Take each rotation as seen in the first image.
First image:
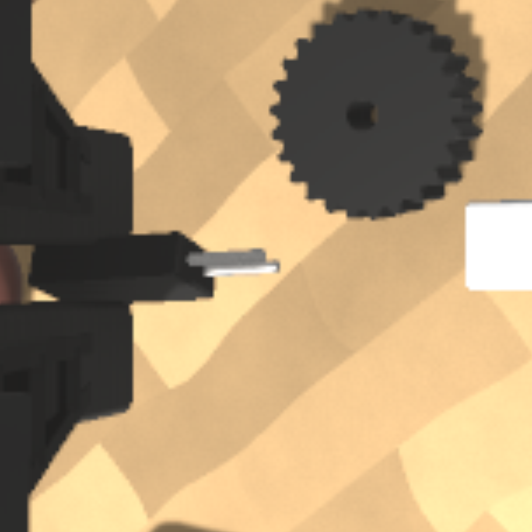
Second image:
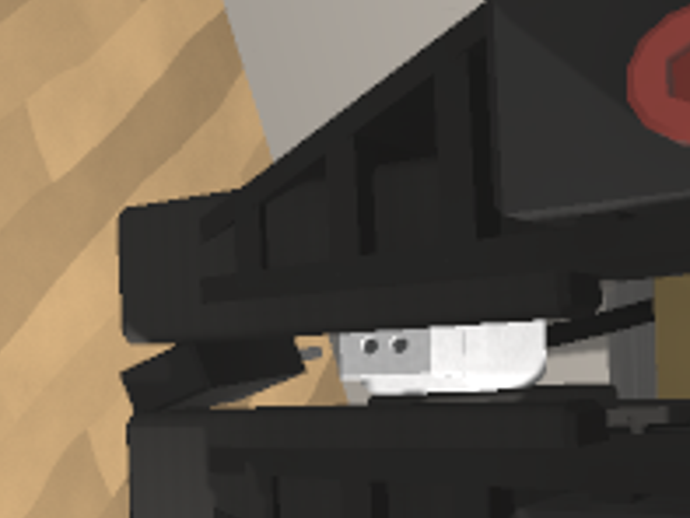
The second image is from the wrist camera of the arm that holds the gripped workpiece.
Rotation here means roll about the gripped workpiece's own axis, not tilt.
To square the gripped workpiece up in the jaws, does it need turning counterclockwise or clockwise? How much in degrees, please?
counterclockwise, 19°
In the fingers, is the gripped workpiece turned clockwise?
yes
